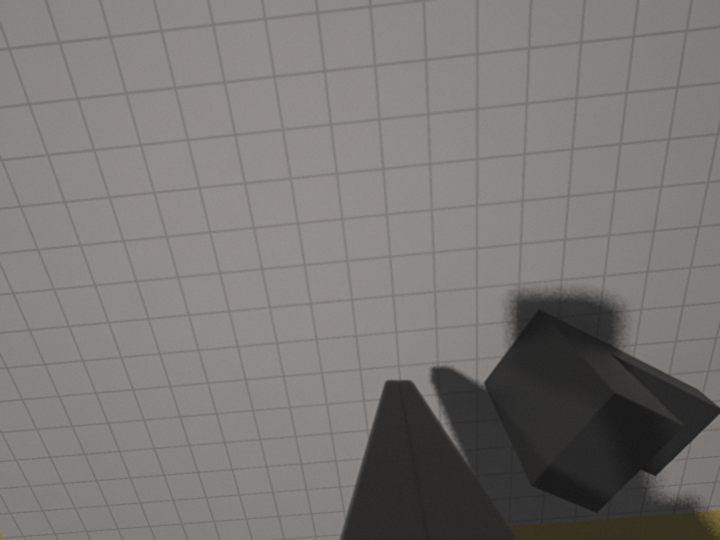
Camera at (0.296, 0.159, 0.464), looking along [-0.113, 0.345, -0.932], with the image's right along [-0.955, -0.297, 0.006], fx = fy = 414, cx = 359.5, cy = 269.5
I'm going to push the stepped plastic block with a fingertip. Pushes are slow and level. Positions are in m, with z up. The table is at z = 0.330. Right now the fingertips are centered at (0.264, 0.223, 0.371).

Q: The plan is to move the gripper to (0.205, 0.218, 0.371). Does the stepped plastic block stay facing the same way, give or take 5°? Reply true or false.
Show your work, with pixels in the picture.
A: The push goes from (398, 386) to (599, 422).
In the picture, it goes mostly right.
The center of mass is at (589, 403). Projected to the push's height, it's at (630, 456).
The push's line passes above the center of mass.
Pushing right, above the center of mass, turns it clockwise.
Answer: false

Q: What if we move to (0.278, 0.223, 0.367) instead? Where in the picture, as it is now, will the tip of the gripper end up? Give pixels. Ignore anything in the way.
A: (349, 365)
